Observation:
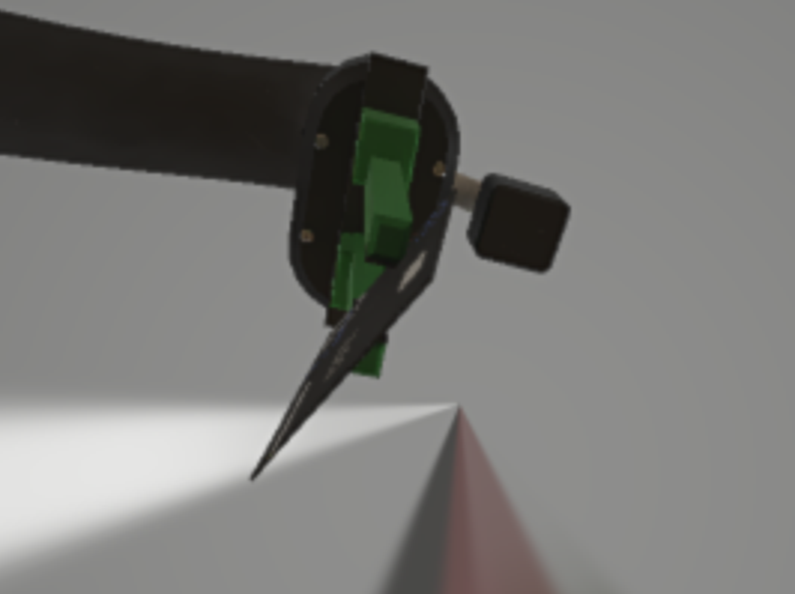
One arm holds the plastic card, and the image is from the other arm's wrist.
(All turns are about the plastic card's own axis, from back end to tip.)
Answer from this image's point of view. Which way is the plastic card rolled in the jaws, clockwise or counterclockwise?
Clockwise
